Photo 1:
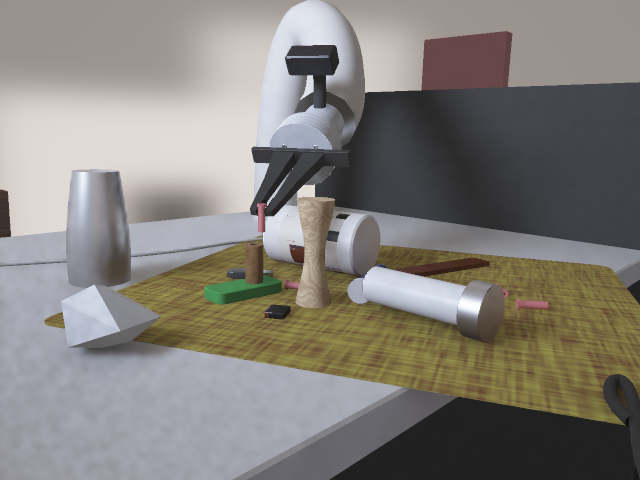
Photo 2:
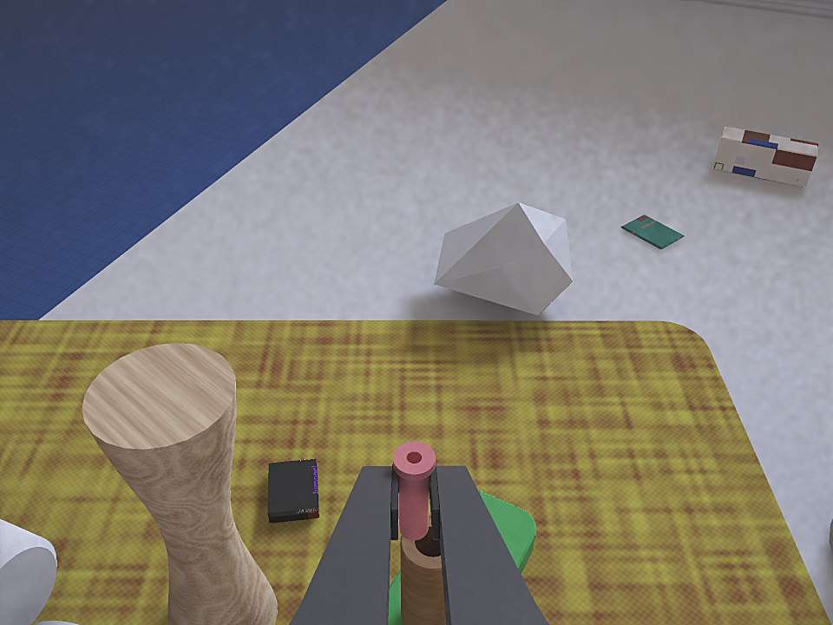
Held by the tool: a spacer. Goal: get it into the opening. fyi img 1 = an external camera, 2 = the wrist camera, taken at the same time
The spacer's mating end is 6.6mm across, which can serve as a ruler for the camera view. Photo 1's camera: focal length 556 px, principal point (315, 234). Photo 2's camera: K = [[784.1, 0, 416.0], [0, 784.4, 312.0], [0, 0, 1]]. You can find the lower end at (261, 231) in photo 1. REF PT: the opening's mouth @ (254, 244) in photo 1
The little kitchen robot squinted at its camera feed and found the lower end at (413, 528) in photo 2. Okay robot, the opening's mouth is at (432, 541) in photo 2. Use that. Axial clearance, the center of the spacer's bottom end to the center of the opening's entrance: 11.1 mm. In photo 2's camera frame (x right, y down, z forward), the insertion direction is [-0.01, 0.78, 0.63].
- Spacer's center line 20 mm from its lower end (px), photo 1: (261, 209)
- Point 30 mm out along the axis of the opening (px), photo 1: (255, 210)
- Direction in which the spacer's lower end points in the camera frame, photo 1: [-0.03, 0.98, 0.18]
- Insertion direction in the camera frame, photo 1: [-0.03, 0.98, 0.18]
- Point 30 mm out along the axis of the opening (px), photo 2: (435, 460)
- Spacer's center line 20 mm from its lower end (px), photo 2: (414, 471)
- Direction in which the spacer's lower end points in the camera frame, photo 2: [-0.01, 0.78, 0.63]
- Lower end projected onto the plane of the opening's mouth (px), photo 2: (413, 556)
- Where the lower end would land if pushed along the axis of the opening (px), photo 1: (261, 244)

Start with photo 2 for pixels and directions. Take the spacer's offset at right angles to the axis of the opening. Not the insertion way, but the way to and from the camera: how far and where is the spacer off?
4 mm too close to the camera
